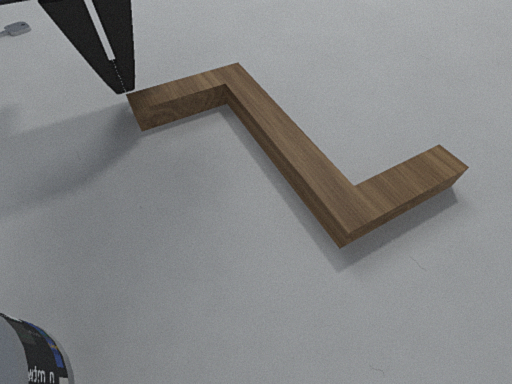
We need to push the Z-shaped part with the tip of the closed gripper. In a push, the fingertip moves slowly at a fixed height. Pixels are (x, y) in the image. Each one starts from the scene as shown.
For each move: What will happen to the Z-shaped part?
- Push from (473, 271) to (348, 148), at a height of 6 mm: It slides, and turns counterclockwise by about 10° (seen from above).
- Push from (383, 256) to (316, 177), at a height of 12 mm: It slides along with almost no turn.
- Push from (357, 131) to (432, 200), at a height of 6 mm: It slides, and turns clockwise by about 5° (seen from above).
